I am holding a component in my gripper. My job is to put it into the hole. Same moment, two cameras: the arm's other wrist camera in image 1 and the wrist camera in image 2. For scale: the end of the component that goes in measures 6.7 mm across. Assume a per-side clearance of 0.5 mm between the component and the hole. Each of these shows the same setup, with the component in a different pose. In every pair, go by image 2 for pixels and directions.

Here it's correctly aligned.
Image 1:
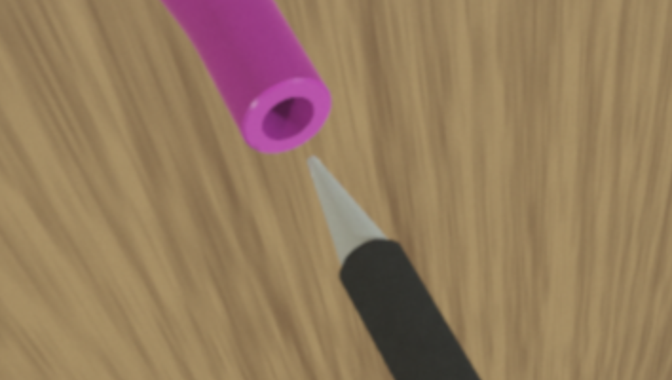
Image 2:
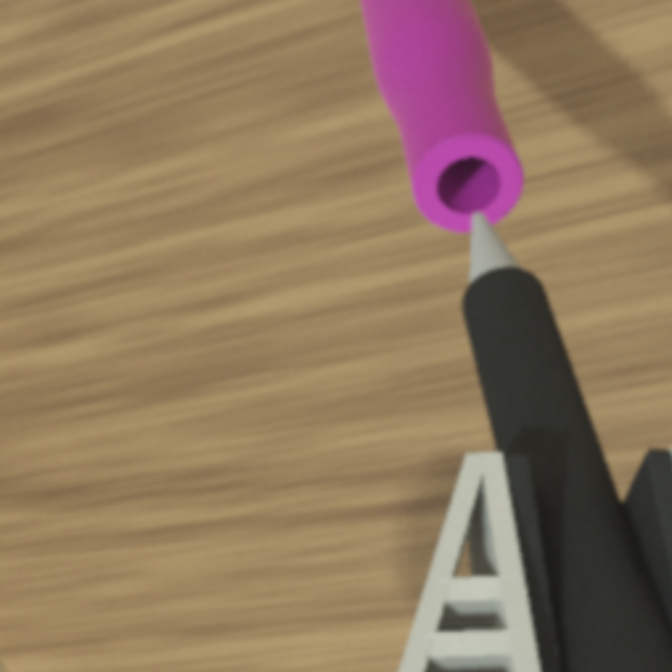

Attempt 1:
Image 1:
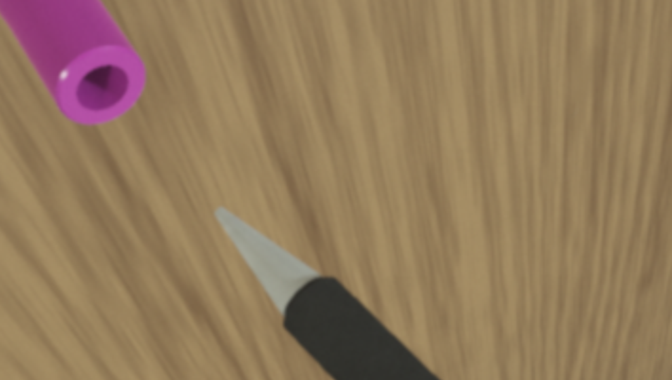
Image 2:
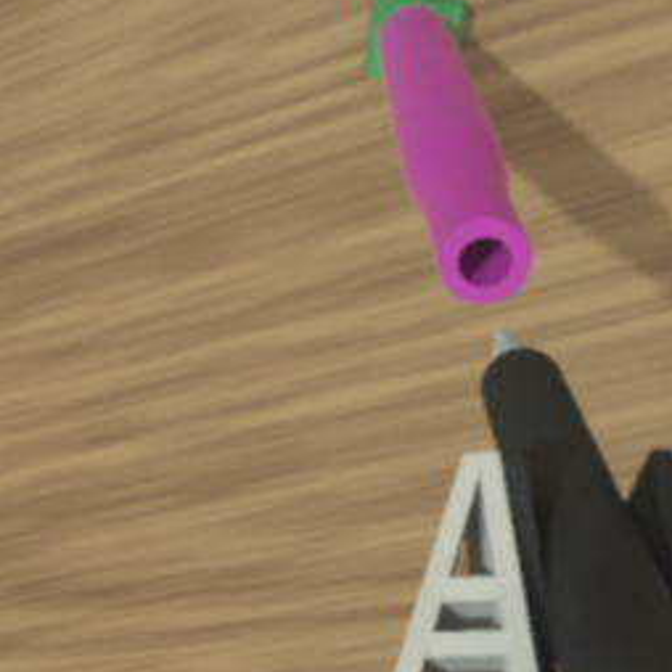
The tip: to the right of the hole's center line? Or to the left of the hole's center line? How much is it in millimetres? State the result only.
1 mm left
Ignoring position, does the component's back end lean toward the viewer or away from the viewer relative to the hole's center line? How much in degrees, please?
10° toward
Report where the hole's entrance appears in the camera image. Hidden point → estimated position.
(484, 262)
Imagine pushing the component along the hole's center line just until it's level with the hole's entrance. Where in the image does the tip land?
(472, 240)
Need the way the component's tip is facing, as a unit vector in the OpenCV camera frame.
[0.05, -0.27, 0.96]

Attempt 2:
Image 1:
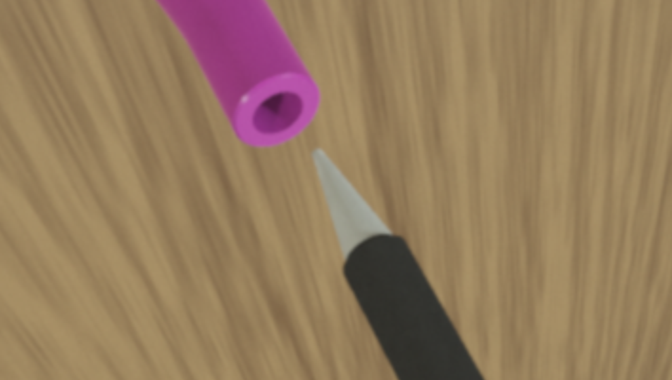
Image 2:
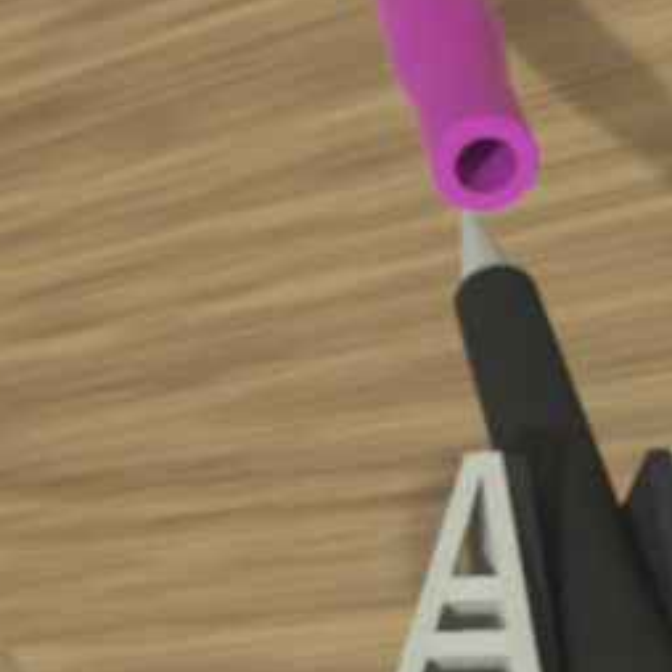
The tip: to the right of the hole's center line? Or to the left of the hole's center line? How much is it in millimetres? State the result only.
4 mm left
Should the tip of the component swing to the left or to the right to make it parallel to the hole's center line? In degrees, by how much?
1° right
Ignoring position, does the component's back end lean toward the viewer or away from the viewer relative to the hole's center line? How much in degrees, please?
1° away
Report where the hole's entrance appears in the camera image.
(485, 165)
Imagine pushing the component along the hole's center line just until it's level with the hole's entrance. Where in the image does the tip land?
(454, 167)
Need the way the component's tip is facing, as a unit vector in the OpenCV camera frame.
[-0.03, -0.54, 0.84]
